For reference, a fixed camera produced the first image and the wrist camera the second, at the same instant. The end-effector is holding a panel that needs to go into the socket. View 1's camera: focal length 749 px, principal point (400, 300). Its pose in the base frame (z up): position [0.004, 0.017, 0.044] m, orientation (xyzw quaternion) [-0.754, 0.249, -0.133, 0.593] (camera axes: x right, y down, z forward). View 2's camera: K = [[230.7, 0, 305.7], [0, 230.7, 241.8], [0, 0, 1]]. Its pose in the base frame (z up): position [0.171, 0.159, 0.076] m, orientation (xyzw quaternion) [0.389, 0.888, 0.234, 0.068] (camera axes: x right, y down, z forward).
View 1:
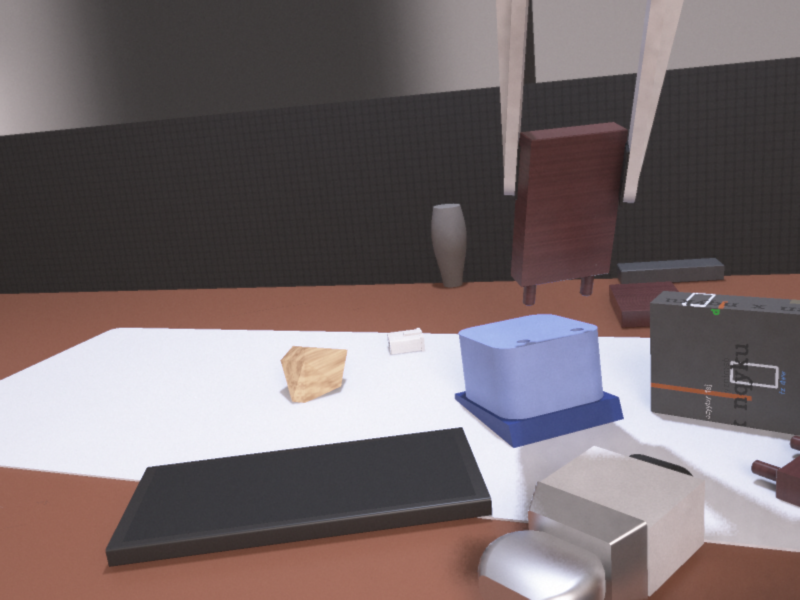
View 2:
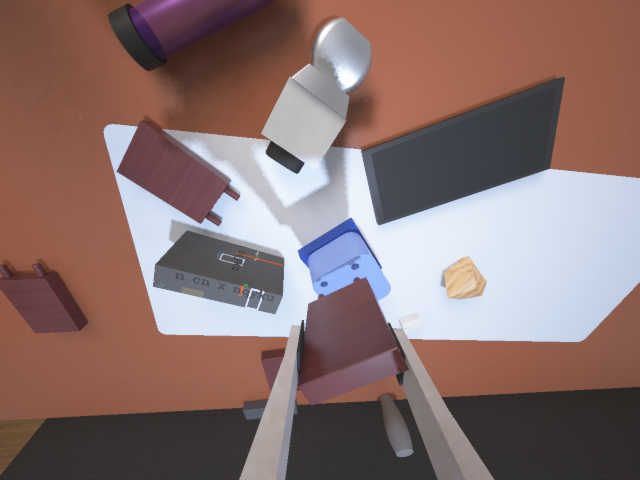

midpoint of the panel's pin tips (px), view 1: (557, 298)
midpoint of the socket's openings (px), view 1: (550, 335)
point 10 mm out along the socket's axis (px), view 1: (548, 313)
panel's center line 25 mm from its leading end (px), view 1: (562, 247)
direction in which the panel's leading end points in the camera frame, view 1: [0.02, 0.87, 0.50]
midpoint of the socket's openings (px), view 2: (339, 275)
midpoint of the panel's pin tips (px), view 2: (338, 288)
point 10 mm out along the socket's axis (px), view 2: (342, 284)
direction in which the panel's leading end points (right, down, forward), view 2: [0.07, -0.26, 0.96]
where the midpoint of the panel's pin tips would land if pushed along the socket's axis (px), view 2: (333, 272)
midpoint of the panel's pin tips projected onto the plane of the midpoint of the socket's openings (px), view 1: (561, 336)
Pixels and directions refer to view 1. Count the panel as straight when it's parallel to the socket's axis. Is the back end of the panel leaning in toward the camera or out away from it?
toward
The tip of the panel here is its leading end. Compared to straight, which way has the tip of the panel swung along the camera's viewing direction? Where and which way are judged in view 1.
Away from the camera
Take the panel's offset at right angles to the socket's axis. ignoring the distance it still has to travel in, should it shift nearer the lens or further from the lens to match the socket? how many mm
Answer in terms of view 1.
further from the lens, 3.8 mm
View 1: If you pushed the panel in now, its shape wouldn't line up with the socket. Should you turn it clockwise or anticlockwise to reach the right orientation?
Turn it anticlockwise.
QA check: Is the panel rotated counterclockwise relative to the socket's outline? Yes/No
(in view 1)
No
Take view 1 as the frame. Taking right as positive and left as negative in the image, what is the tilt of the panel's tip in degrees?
-9°
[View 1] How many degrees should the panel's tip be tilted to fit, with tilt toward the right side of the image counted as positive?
9°
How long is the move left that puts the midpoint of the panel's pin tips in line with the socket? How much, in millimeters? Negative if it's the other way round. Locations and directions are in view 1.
+4.6
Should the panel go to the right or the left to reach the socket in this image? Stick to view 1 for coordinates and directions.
The left
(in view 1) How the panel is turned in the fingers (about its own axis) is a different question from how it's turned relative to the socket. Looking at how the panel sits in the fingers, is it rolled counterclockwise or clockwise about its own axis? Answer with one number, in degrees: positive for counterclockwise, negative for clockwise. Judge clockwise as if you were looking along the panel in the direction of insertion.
+28
